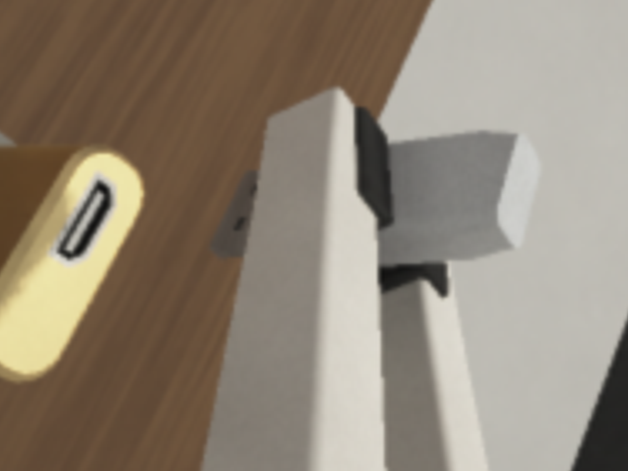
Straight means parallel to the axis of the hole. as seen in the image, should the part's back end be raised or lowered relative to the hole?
it should be lowered.
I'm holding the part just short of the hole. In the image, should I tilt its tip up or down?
Up
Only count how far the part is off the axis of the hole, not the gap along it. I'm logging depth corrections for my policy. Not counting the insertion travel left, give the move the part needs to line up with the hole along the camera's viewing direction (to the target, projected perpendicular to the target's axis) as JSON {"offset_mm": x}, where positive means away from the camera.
{"offset_mm": 1.7}
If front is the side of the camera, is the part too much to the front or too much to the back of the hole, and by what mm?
Too much to the front, 1.7 mm.
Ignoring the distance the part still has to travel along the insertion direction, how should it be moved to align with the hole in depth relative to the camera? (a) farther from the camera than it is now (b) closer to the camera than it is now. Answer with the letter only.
a
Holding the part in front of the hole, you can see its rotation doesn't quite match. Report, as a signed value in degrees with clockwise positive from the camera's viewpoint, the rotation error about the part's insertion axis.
+6 degrees
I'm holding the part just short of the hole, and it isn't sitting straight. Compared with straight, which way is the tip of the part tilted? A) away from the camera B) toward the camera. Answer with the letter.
B
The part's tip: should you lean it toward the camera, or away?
away
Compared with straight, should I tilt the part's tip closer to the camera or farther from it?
Farther from the camera.
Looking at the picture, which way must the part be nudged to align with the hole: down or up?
Down
